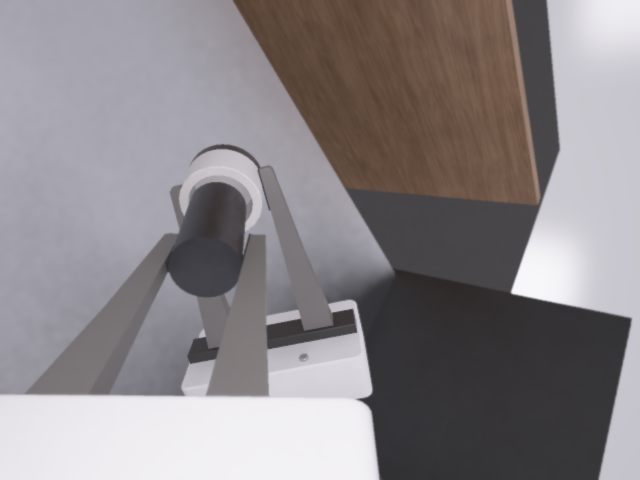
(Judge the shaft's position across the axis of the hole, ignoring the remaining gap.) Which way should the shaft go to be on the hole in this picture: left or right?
right

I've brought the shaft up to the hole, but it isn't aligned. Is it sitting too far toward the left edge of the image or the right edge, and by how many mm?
The left edge, 0.7 mm

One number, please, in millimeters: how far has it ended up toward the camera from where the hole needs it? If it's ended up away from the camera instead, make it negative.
+3.1 mm

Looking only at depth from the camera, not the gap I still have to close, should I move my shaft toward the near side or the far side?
Toward the far side.

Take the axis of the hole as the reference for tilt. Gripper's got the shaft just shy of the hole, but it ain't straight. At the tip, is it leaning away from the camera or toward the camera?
Away
